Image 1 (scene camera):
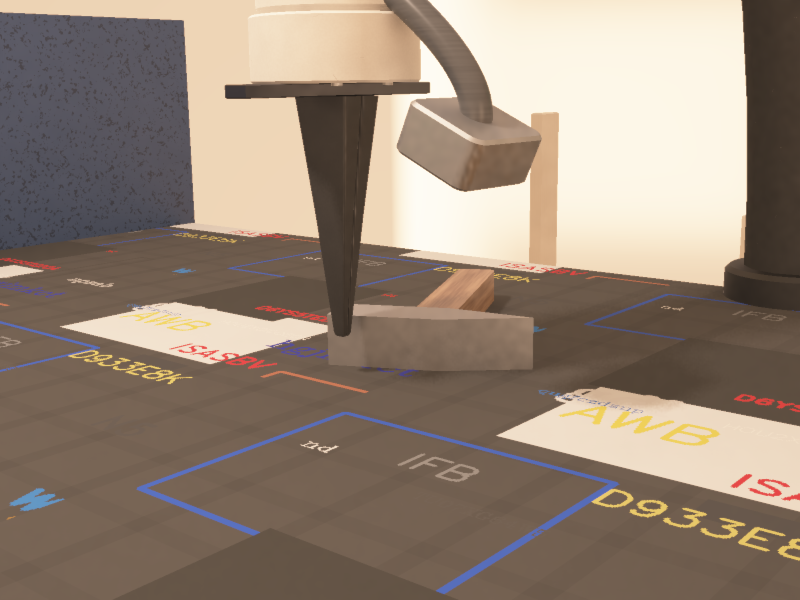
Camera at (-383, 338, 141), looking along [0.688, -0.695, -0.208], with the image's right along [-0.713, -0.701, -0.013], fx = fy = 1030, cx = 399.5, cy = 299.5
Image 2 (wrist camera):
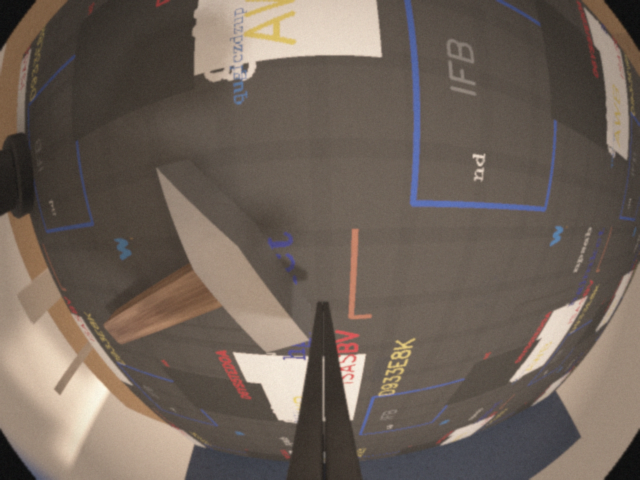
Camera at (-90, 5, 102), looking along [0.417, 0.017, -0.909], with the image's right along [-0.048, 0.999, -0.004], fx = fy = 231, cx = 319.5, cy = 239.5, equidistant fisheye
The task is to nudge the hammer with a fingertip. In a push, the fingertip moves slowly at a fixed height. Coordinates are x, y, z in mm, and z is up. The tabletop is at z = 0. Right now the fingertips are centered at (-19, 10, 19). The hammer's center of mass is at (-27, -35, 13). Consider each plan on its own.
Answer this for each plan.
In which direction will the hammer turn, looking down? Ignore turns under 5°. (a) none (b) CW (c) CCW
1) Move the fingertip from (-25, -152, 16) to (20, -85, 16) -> c
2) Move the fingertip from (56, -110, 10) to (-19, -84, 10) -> b
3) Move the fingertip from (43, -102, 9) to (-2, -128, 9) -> b
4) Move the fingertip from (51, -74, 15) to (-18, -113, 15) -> b
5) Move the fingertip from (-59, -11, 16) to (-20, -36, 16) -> a
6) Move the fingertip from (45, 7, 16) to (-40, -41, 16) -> a
